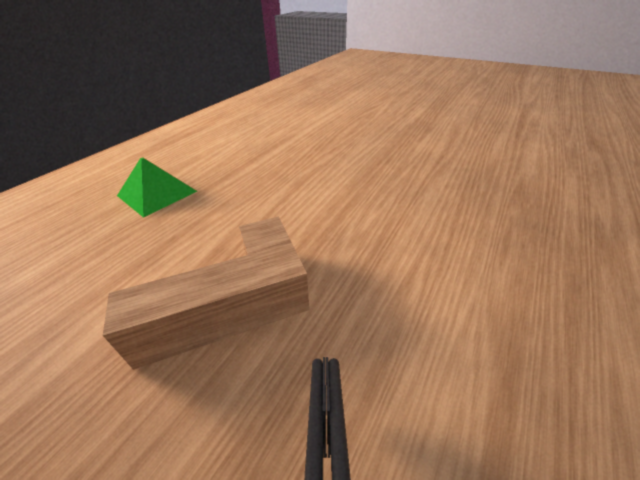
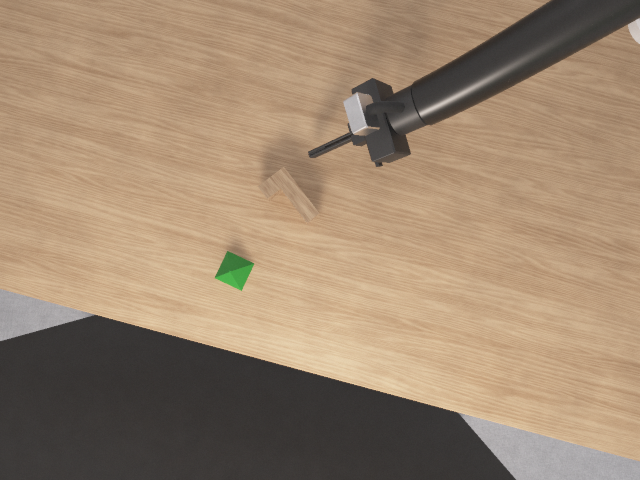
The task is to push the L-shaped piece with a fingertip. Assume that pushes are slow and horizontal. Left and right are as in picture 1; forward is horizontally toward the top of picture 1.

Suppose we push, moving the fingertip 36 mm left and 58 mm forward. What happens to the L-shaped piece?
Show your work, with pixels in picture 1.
The push goes from [325, 375] to [258, 270].
In picture 1, it goes mostly up.
The center of mass is at [230, 289]. Projected to the push's height, it's at [228, 284].
The push's line passes right of the center of mass.
Pushing up, right of the center of mass, turns it counterclockwise.
Answer: It slides, and turns counterclockwise by about 25° (seen from above).
